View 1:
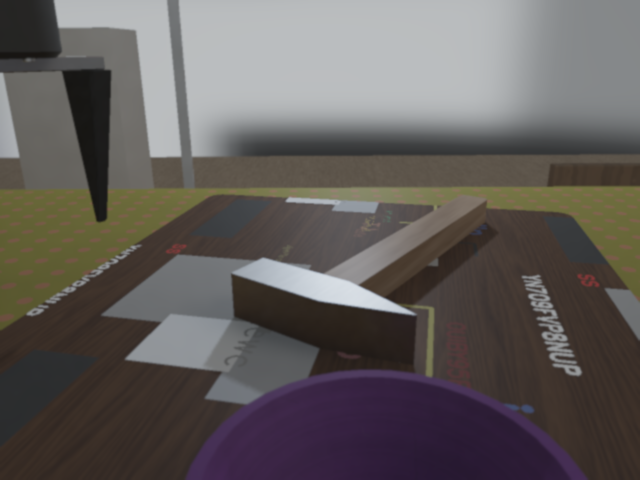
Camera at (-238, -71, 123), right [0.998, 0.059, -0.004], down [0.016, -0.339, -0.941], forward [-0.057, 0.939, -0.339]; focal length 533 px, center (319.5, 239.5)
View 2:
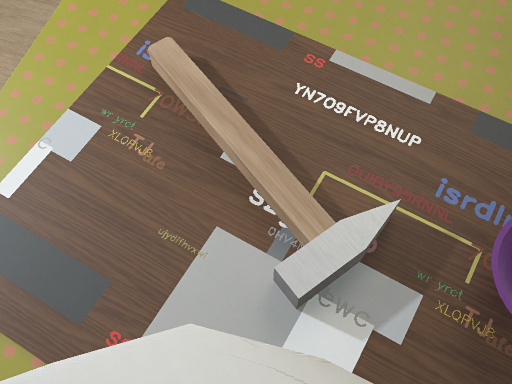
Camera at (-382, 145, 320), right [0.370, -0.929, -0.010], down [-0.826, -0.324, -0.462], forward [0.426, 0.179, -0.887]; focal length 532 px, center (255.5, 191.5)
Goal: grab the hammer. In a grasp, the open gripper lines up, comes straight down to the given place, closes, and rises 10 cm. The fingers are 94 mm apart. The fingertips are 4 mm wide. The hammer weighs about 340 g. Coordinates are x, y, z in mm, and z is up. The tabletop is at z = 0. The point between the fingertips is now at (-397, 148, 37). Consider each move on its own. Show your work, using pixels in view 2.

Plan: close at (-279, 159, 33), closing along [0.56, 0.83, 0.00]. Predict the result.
Open fingertips: (257, 206) and (357, 337)
Their height above the table: 33 mm
Way in: clear.
Between the pads: nothing. They close 10 mm short of it.
Answer: The fingers miss it, and close on air.

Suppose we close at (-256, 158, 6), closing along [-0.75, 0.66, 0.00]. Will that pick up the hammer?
Open fingertips: (249, 282) and (378, 218)
Their height above the table: 6 mm
Way in: a finger hits the hammer at (389, 207).
Answer: No

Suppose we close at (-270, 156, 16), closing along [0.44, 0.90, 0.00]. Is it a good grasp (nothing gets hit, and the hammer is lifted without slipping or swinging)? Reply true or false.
Open fingertips: (260, 214) and (372, 324)
Their height above the table: 16 mm
Way in: clear.
The fingers overlap it by 7 mm from their tips.
Width at the pads: 23 mm
Once gripped, the pads press on it about 5° from head-on.
Weight: about 340 g
Center of mass: (318, 237), 20 mm horizontally from the middle of where it's gripped
The pads can hold that.
Answer: true
